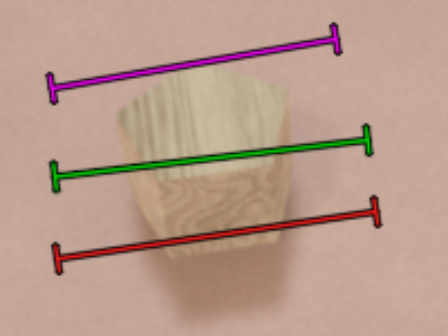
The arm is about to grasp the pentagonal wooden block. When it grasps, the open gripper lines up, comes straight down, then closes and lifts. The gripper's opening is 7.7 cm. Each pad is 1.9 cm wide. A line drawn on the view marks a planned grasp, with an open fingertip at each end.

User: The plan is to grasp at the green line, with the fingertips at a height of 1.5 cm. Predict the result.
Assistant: It's held firmly, and lifts cleanly.
